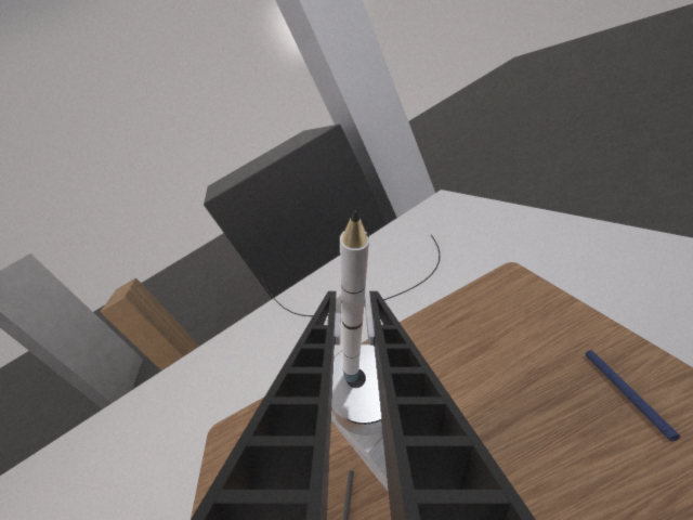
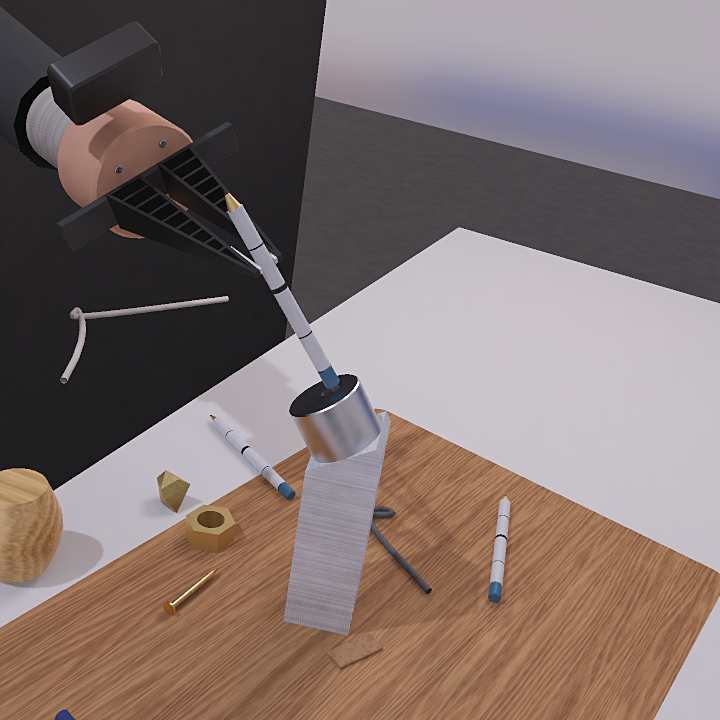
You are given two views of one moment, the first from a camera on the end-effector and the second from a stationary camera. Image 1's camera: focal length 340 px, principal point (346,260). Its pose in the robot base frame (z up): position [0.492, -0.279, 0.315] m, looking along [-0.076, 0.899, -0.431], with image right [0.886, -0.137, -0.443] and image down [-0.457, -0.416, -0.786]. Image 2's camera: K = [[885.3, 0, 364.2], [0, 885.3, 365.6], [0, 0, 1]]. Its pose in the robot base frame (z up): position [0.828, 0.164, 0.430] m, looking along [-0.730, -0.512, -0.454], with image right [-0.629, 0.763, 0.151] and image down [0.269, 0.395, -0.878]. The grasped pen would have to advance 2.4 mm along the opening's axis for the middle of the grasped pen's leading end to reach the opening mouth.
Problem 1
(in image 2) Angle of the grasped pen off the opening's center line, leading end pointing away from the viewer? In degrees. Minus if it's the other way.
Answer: 3
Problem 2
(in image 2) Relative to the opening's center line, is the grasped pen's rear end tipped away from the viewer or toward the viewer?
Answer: toward
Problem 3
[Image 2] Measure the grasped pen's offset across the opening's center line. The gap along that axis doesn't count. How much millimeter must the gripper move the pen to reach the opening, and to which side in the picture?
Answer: 3.3 mm to the left
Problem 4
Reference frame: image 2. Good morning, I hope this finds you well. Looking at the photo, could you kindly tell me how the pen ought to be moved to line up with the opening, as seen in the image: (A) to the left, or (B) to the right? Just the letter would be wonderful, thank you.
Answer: A
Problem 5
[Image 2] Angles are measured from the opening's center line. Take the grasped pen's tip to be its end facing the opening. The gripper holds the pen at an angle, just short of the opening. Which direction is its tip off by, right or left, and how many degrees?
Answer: Right, 3 degrees
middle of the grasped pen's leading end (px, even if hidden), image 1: (350,375)
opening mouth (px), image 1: (356,378)
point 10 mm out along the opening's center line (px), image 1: (355,372)
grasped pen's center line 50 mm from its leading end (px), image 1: (351,339)
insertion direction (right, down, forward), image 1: [0.06, 0.60, 0.80]
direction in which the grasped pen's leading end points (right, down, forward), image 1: [0.00, 0.62, 0.79]
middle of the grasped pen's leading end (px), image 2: (333,385)
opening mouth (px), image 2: (330,390)
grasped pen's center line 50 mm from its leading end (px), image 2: (295,317)
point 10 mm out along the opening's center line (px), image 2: (323,377)
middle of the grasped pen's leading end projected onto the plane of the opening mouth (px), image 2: (335,388)
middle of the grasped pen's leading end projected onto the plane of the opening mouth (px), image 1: (351,376)
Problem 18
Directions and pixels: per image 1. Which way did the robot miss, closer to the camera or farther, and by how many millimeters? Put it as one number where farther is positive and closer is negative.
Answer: +1.5 mm
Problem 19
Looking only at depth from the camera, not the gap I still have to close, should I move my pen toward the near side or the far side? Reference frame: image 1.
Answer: Toward the near side.
